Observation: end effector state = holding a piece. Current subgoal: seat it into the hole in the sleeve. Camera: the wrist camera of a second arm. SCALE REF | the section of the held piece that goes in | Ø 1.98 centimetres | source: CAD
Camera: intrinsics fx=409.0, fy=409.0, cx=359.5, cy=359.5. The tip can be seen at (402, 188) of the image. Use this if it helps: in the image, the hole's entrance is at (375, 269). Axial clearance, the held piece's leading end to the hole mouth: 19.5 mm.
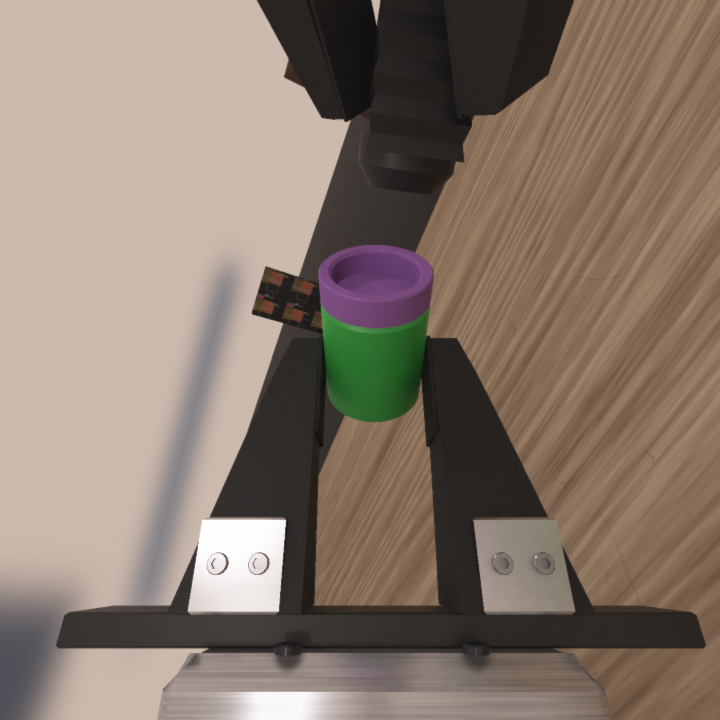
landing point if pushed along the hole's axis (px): (397, 271)
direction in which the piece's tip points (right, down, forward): [-0.12, 0.88, 0.47]
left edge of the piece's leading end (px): (369, 184)
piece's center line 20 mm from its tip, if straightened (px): (409, 73)
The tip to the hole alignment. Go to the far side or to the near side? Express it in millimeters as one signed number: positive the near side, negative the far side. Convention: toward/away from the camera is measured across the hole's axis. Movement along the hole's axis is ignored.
-1
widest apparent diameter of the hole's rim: 89 px
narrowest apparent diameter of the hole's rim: 43 px
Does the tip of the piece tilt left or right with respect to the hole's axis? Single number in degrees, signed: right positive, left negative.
-6
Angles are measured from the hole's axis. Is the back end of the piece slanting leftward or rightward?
It slants rightward.
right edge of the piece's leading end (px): (435, 192)
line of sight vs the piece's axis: 85°
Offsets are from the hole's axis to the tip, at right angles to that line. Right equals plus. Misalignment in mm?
5 mm
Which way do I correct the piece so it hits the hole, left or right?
left
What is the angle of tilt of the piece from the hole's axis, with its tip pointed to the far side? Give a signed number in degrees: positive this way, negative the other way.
-13
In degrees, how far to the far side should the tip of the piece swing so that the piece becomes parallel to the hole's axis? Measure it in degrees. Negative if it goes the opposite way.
13
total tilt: 14°
